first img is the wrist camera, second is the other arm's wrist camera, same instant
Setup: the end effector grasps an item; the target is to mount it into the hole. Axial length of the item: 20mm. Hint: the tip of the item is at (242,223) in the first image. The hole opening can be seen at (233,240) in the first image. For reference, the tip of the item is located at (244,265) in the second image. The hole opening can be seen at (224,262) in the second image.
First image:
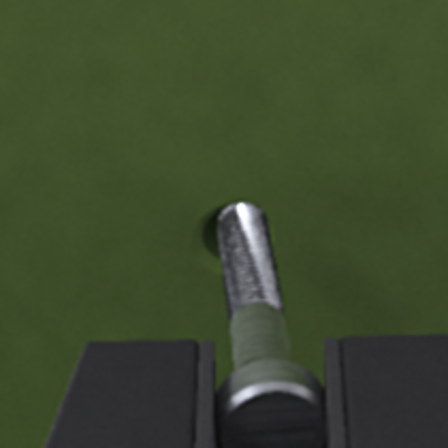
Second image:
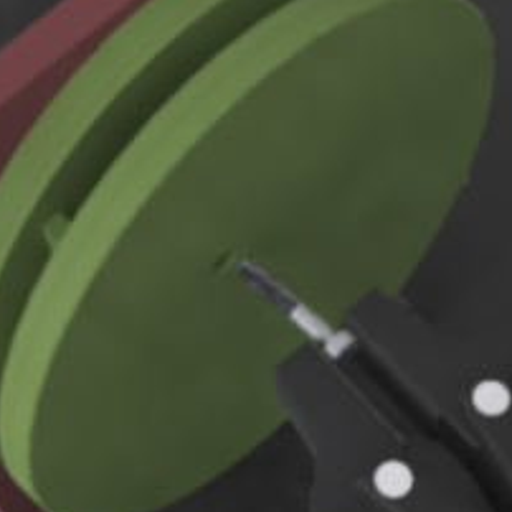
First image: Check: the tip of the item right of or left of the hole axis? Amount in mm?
right, 1 mm

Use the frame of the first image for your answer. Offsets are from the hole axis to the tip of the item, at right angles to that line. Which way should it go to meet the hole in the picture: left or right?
Left

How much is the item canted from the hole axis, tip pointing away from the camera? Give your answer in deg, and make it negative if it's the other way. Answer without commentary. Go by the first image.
0

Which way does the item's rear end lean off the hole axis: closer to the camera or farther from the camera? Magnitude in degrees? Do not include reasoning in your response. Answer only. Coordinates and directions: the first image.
0°

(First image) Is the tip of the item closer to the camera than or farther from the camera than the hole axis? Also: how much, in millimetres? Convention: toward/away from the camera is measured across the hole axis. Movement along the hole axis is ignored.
closer, 3 mm

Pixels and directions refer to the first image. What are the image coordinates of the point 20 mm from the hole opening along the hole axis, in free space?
(263,440)

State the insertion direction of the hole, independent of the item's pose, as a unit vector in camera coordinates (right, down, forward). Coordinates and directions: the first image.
[-0.11, -0.36, 0.93]

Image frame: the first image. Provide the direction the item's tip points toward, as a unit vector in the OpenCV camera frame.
[-0.10, -0.37, 0.92]

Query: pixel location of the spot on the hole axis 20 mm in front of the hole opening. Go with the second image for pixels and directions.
(325,348)

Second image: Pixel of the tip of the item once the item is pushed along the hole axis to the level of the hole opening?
(224,248)

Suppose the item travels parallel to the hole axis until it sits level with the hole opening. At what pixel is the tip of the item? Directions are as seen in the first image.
(237,190)

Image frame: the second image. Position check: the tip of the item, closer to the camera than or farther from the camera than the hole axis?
closer

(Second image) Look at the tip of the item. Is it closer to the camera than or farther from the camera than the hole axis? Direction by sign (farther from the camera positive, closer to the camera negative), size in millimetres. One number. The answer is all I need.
-3
